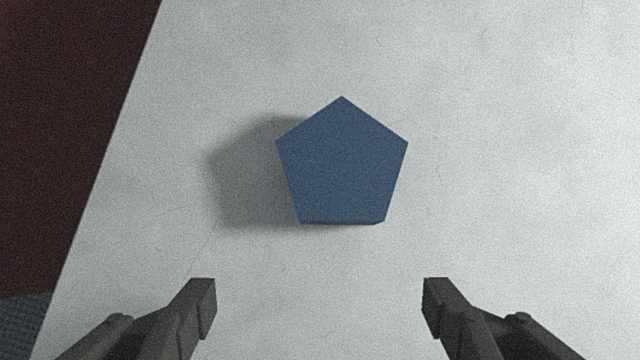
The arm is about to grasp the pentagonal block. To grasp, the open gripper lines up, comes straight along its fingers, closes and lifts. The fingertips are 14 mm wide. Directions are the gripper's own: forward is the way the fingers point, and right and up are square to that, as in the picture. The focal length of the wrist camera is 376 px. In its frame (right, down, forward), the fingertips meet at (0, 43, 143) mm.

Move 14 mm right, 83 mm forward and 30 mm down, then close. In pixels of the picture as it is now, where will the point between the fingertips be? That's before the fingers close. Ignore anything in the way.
(341, 261)

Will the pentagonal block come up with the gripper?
No

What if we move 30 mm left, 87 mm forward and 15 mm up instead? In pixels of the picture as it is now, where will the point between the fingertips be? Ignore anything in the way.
(268, 190)

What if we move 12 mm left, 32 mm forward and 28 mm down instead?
(294, 309)
